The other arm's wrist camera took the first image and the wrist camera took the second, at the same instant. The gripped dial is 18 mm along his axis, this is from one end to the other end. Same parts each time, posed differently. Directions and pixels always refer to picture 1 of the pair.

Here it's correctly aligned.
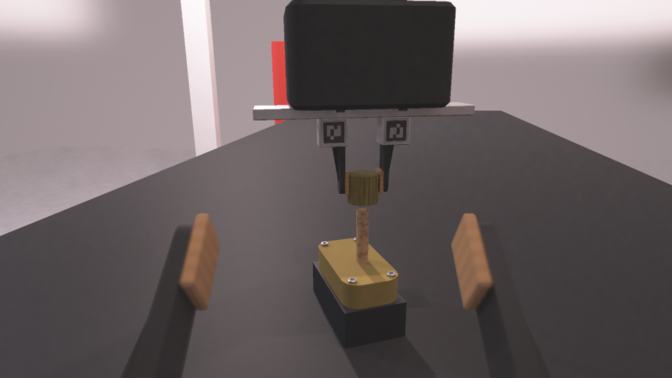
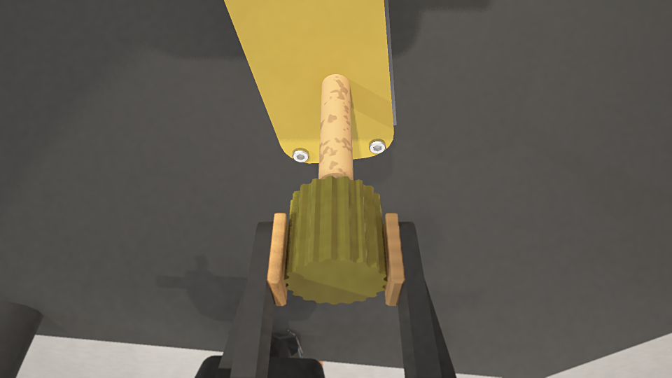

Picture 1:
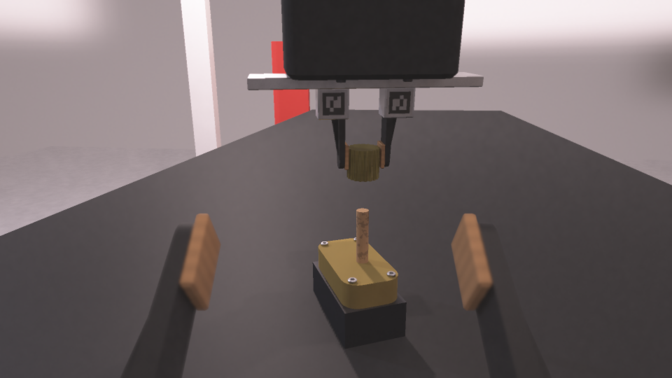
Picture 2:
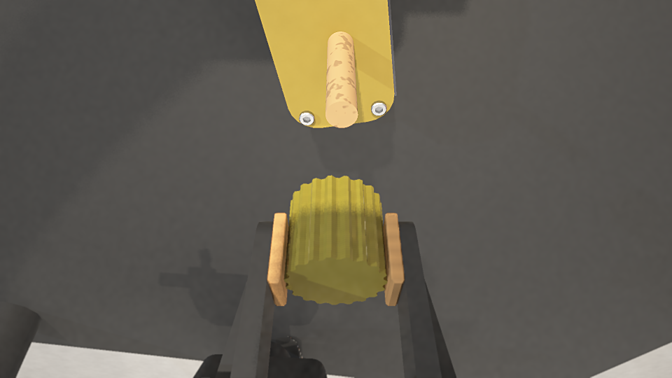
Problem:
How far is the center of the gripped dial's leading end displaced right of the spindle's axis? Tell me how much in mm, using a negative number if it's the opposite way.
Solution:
0.0
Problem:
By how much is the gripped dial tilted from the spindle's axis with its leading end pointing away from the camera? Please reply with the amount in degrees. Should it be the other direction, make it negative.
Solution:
3
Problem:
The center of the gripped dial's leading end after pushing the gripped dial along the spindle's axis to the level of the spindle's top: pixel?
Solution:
(362, 213)
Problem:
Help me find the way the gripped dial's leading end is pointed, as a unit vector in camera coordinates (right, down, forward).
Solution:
[0.00, 0.95, 0.33]

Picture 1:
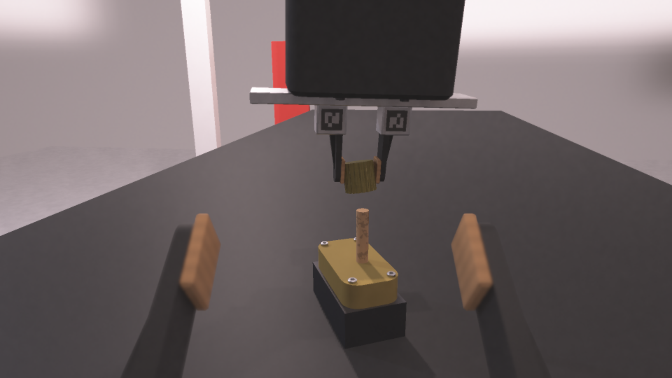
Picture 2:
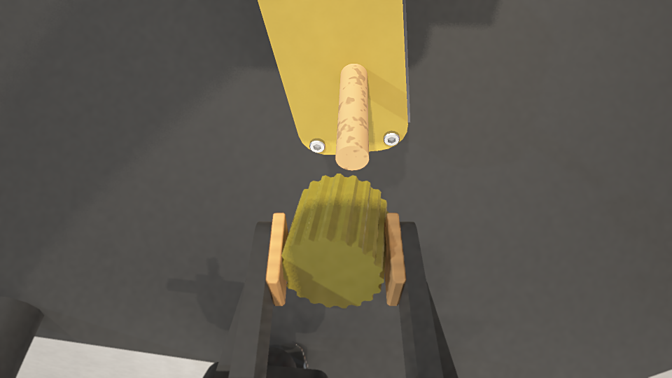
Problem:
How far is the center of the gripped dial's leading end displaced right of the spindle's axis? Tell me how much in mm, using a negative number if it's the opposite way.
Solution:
-1.1
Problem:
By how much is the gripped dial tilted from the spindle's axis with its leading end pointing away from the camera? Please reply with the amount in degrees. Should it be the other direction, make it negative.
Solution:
-8
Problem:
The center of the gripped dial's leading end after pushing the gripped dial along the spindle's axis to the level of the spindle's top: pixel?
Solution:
(360, 211)
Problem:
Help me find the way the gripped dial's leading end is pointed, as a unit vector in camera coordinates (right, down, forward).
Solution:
[0.13, 0.98, 0.13]

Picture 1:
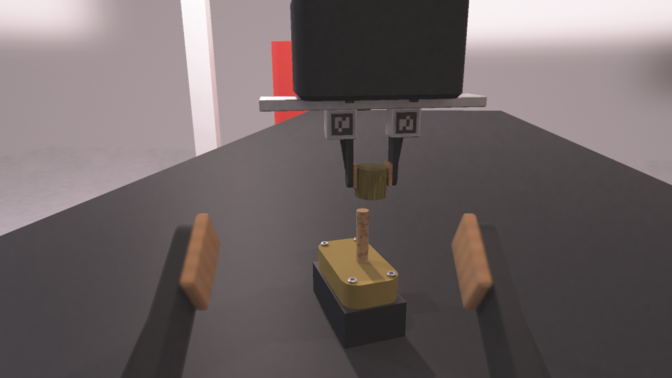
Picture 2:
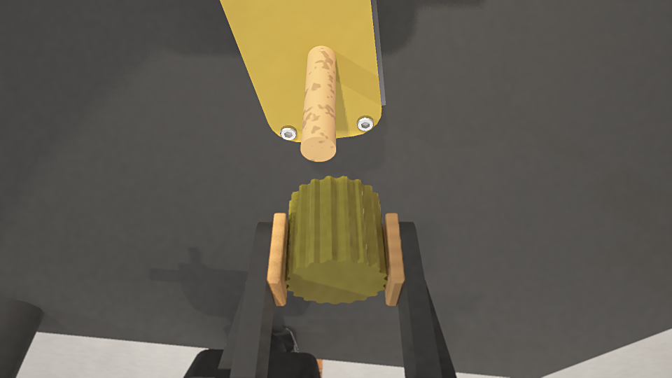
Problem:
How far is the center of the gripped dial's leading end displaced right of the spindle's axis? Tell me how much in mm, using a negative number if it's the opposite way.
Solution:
4.6
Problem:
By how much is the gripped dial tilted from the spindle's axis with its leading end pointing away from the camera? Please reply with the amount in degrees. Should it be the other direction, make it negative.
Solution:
1
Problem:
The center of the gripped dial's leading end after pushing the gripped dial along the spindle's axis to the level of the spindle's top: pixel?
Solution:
(370, 212)
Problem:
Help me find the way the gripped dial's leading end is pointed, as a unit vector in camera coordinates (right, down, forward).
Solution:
[-0.02, 0.96, 0.29]
